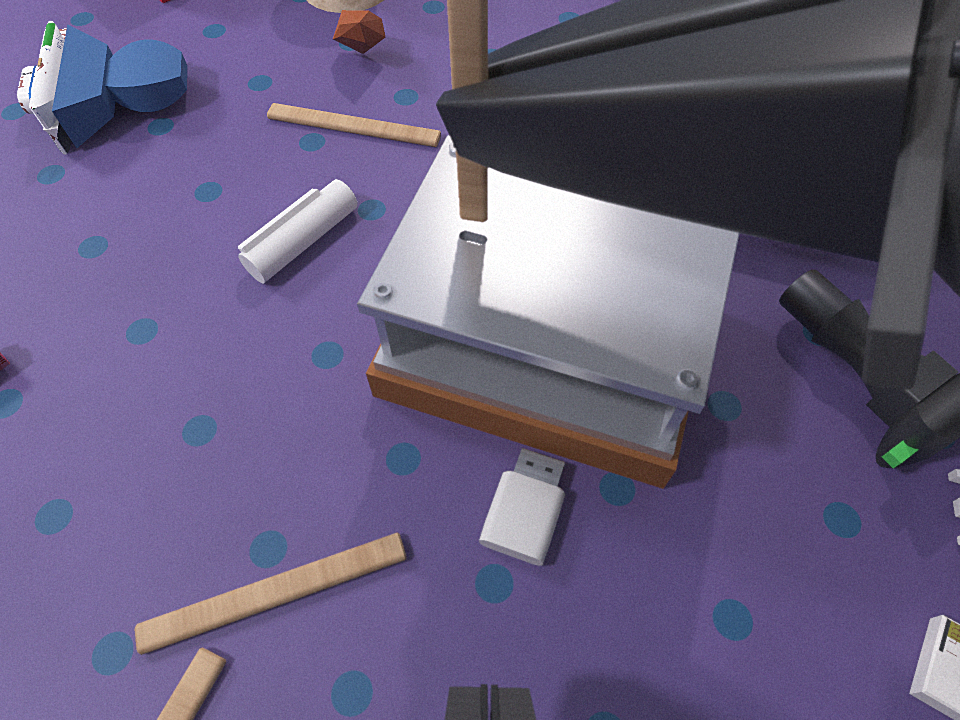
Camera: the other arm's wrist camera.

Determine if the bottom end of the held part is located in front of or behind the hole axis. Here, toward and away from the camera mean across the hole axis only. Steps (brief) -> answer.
Lower end at (474, 218), hole at (473, 237)
Gap along the axis ≈ 3.8 mm
Pushed straight in, it lands at (474, 227)
Its miss has a component of 10.3 px away from the viewer
Scale that way ≈ 2.65 px/mm
Offset = 10.3 / 2.65 = 3.9 mm
=> behind
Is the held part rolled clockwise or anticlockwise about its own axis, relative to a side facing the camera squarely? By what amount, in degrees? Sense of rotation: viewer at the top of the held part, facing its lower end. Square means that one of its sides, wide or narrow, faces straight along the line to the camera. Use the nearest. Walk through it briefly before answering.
Across its lower end, its midline runs from (461, 216) to (486, 219)
Square to the camera, that would run from (461, 218) to (486, 217)
So it's rolled about 13° clockwise
=> clockwise, 13°
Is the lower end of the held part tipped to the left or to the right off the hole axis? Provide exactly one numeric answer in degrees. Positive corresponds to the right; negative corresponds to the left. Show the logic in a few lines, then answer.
Lower end at (474, 218)
50 mm back along its center line: (469, 63)
If it were straight, that would be at (471, 64)
The difference has a component of 2.1 px to the left
At about 4.48 px/mm, that's 2.1 / 4.48 = 0.5 mm
Its top leans asin(0.5 / 50) = 1° that way, so its lower end points to the right
=> 1
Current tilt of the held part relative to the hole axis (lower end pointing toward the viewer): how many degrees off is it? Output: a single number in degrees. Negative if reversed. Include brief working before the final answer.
If it were straight, the held part would be seen about 42° from end-on
It's seen about 43° from end-on
Its top leans 43 - 42 = 1° away from the viewer, so its lower end points toward the viewer
=> 1
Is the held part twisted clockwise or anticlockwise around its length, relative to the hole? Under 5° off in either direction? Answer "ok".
anticlockwise
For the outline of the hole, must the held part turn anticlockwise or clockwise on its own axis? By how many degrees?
clockwise, 8°
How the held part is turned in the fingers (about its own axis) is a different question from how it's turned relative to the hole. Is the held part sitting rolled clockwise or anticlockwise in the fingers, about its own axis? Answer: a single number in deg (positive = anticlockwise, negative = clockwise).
12
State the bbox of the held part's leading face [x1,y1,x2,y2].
[461, 213, 486, 222]
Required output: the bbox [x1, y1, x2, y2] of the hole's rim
[458, 230, 488, 244]
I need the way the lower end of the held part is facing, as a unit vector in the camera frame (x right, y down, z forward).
[0.01, 0.51, 0.86]
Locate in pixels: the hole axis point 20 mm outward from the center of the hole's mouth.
(472, 187)
